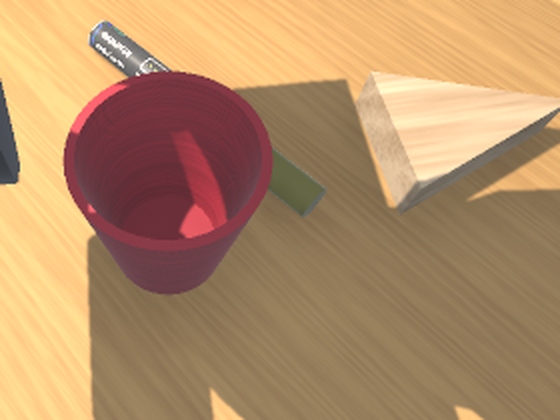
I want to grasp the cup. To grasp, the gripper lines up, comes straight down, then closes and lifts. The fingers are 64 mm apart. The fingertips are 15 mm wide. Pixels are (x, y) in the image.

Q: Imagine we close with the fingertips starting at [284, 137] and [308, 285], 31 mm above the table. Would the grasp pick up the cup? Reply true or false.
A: false
